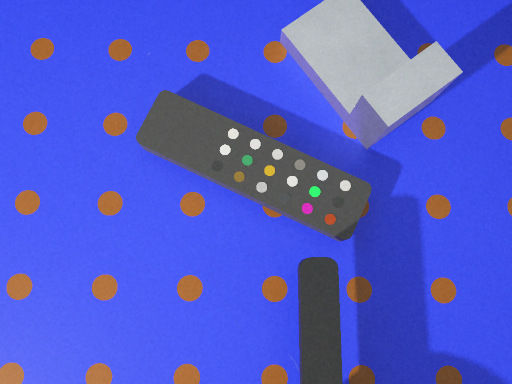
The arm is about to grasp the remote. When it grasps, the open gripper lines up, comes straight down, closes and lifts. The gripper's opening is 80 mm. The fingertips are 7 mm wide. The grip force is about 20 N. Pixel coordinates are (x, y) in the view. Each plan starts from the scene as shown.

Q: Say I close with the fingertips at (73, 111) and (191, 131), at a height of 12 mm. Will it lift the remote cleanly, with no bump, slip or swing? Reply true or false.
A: false

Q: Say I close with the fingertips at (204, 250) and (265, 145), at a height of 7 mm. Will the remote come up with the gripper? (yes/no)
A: no

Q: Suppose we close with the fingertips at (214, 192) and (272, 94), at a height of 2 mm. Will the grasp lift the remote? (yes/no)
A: yes

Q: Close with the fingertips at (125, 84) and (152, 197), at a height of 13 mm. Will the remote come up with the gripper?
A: No.

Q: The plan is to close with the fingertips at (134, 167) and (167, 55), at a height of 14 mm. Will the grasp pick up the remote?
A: No

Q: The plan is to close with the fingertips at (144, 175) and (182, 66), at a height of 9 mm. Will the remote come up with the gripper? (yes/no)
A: yes

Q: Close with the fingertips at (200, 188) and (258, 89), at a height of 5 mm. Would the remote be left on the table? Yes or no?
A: No

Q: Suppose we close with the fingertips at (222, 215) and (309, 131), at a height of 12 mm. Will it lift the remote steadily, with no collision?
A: Yes

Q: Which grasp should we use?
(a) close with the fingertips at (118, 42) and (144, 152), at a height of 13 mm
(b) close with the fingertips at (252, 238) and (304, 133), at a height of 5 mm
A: (b)

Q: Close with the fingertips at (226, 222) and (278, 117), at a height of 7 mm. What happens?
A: It's held firmly, and lifts cleanly.
